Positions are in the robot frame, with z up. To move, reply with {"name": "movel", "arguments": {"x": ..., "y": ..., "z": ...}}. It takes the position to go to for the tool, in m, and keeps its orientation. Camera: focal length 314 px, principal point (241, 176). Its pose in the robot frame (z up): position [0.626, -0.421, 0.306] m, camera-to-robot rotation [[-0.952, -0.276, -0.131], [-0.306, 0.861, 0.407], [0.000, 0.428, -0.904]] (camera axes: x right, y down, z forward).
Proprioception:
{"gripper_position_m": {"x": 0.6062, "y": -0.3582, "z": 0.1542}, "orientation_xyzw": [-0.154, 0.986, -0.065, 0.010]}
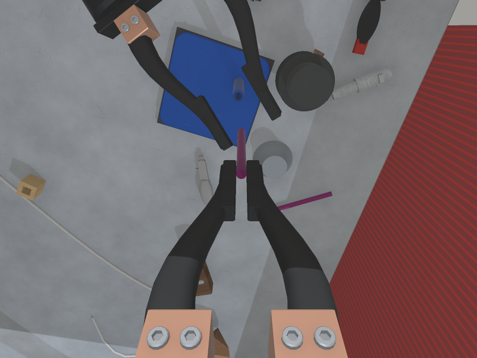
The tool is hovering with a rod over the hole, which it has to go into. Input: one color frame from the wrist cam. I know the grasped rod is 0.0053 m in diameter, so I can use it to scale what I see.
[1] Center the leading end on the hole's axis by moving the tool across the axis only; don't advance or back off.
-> {"name": "movel", "arguments": {"x": 0.6146, "y": -0.3770, "z": 0.1542}}
